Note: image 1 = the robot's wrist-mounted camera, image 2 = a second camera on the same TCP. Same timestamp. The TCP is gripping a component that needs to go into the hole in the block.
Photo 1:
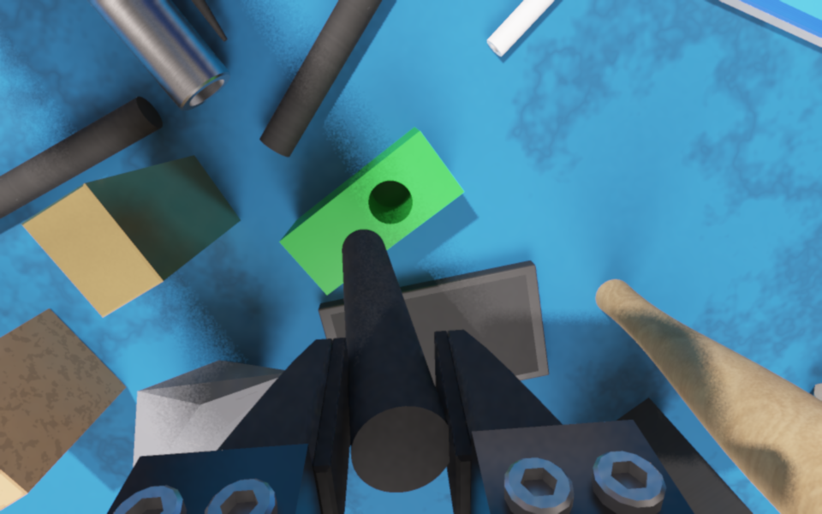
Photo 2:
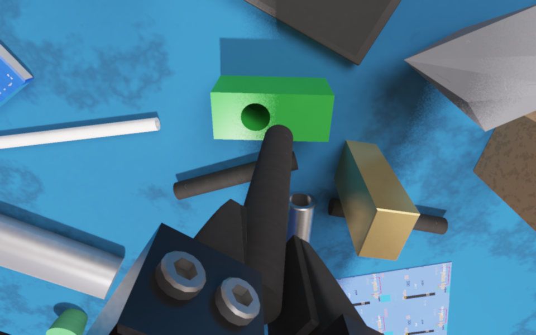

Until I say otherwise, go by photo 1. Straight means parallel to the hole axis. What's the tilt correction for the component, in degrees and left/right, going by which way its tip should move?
6° right

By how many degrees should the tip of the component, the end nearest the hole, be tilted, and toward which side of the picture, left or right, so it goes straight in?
6° to the right

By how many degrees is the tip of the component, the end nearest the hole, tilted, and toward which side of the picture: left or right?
6° to the left

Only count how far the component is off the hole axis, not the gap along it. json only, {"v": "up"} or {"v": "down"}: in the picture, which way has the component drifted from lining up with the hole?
{"v": "down"}

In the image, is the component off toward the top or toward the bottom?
Bottom

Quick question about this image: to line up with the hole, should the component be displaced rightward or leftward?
It should be displaced rightward.

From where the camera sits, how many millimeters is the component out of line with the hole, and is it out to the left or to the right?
8.6 mm, to the left

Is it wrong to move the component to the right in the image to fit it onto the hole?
No
